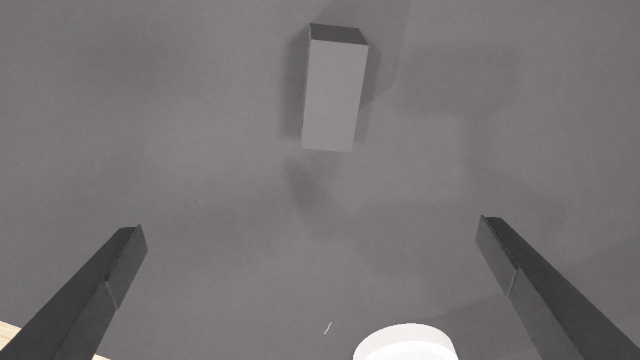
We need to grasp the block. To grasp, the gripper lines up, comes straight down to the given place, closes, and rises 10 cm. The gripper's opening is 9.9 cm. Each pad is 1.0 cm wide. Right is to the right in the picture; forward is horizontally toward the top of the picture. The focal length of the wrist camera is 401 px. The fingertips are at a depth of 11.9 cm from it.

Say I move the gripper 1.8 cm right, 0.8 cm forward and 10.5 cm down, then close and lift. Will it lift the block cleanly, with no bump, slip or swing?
Yes

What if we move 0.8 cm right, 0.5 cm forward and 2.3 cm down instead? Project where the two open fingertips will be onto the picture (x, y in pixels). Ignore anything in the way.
(187, 182) and (478, 175)

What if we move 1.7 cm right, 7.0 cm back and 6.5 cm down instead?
(249, 262) and (436, 256)

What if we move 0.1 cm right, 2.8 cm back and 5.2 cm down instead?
(201, 212) and (424, 207)
